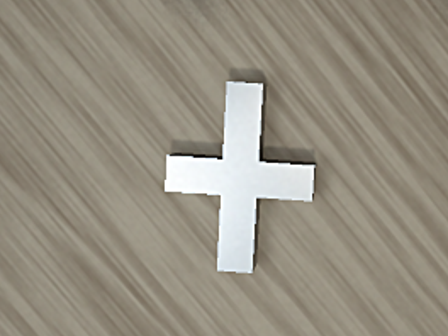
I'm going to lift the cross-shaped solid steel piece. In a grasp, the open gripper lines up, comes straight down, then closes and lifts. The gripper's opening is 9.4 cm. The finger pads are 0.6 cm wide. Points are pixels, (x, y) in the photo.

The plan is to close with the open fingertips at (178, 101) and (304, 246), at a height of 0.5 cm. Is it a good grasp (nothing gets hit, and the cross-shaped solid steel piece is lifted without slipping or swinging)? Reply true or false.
true
